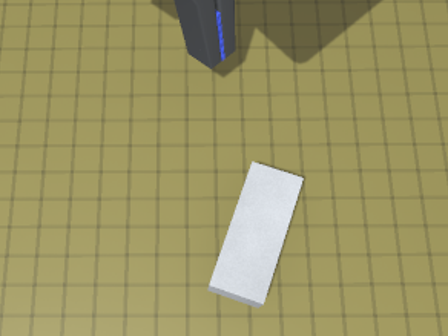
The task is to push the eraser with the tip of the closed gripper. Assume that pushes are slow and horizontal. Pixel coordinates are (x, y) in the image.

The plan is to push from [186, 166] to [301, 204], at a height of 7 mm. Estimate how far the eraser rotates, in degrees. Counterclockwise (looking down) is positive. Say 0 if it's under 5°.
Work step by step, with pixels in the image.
In the image, it goes mostly right.
The center of mass is at [255, 234].
The push's line passes above the center of mass.
Pushing right, above the center of mass, turns it clockwise.
Answer: -53
